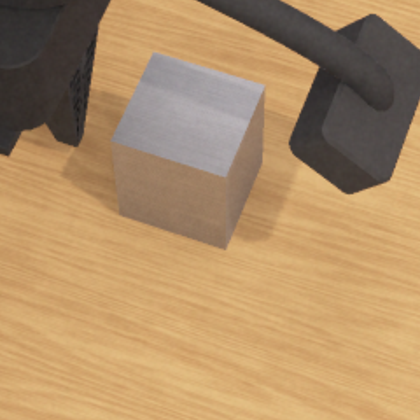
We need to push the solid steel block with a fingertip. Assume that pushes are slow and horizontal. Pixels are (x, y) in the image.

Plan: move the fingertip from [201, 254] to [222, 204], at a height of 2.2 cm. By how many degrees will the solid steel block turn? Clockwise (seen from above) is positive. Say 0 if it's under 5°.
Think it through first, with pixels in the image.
In the image, it goes mostly up.
The center of mass is at [190, 152]. Projected to the push's height, it's at [190, 163].
The push's line passes right of the center of mass.
Pushing up, right of the center of mass, turns it counterclockwise.
Answer: -19
